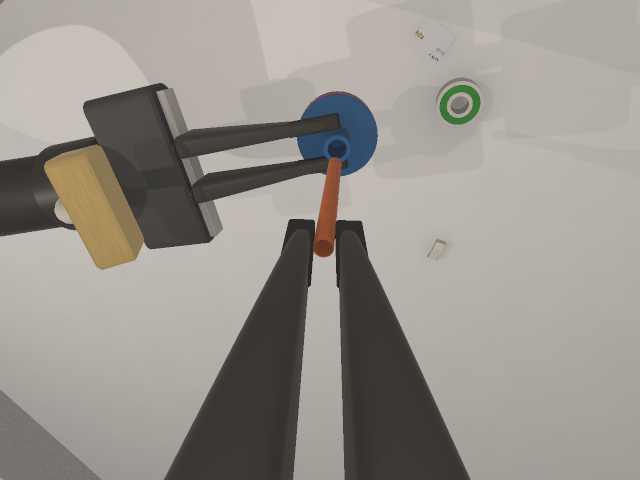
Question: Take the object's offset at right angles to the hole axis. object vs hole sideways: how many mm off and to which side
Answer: 1 mm, left

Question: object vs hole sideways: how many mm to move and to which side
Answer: 1 mm, right

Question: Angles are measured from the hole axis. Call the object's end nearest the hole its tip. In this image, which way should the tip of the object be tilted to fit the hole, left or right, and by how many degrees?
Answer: Left, 2 degrees

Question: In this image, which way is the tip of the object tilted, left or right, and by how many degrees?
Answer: Right, 2 degrees
